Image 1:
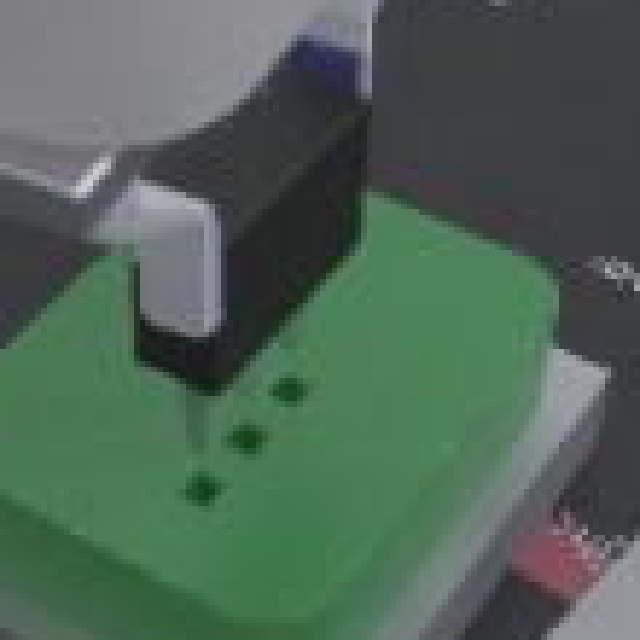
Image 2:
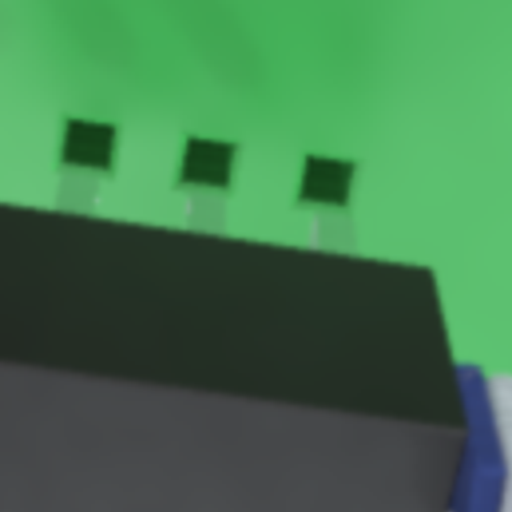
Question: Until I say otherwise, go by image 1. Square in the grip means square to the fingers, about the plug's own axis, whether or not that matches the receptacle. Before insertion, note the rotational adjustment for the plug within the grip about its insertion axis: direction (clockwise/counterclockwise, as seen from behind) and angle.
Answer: Counterclockwise, 7.0°

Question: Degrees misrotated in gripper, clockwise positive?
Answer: +7.0°
